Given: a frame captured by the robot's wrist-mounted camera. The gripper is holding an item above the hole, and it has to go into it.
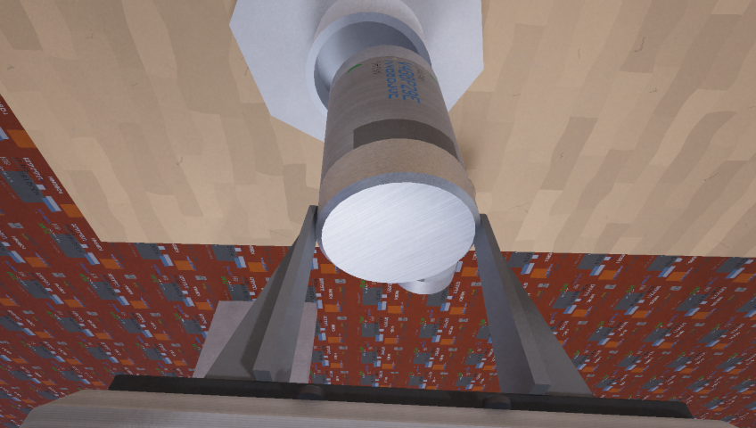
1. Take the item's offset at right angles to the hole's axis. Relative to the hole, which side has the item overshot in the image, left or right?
Right
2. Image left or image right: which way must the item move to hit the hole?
Image left
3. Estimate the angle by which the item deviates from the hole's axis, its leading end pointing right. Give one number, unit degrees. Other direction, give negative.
-2
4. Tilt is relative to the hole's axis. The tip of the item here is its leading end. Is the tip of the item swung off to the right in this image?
No.
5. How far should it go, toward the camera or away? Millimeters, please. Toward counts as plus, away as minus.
+4.0 mm
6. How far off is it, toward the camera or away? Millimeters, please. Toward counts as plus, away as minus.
-4.0 mm
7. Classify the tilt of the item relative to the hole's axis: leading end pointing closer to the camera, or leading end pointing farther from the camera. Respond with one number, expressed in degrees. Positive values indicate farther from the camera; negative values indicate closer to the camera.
-3
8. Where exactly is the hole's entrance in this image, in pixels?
x=369, y=80
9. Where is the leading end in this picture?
x=384, y=98
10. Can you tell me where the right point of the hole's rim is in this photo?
x=423, y=80
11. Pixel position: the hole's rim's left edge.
x=314, y=80
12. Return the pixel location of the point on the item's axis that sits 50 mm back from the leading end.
x=390, y=164
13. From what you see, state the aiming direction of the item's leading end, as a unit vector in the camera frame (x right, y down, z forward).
[-0.04, -0.72, 0.69]
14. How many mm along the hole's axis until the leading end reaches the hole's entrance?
11.3 mm
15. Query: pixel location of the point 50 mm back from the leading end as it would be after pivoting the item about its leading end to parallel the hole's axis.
x=386, y=159
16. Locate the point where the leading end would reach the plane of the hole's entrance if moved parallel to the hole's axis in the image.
x=384, y=88
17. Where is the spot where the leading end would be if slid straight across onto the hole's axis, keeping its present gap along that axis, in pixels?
x=368, y=90
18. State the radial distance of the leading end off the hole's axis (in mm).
8.5 mm
